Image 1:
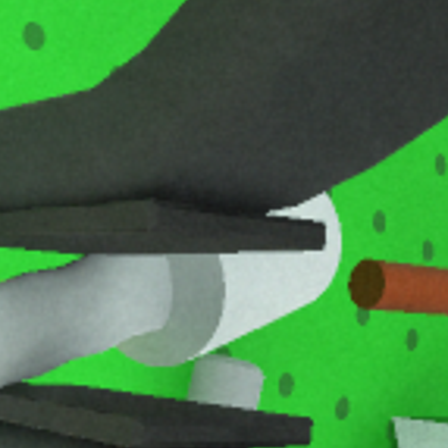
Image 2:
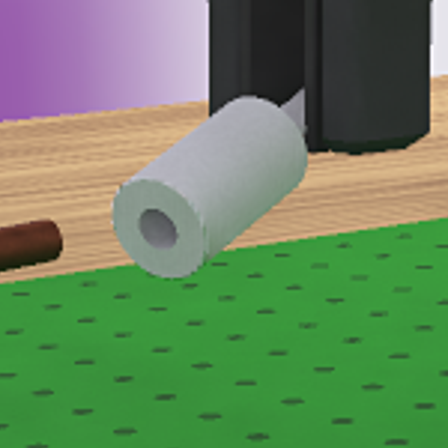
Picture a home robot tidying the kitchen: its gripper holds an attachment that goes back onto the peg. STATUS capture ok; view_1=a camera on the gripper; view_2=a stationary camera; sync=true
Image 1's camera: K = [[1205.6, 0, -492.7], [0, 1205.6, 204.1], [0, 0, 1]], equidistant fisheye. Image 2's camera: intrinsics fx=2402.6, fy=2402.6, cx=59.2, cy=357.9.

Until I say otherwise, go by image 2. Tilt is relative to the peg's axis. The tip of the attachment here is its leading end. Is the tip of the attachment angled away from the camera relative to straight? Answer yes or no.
no
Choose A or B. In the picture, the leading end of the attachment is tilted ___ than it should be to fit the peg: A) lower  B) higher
A
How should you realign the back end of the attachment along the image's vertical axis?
Tilt it down
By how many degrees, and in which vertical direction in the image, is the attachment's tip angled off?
18° down
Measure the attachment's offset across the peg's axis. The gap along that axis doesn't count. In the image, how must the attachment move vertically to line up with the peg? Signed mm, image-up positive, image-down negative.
+1.3 mm
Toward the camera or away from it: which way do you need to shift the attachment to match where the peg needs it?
Away
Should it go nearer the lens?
No
